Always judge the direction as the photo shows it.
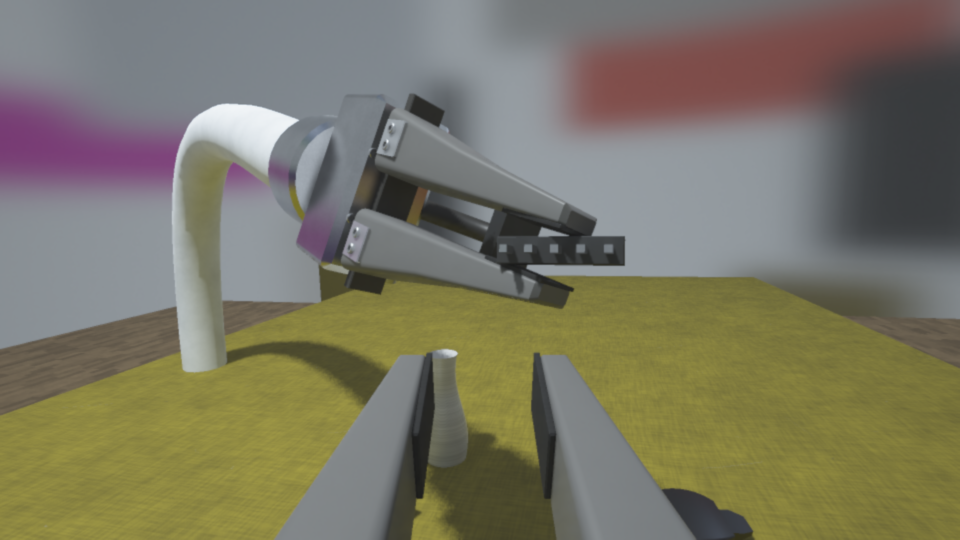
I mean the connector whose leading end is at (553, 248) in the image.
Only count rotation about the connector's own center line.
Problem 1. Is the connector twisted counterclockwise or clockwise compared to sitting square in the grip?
Counterclockwise
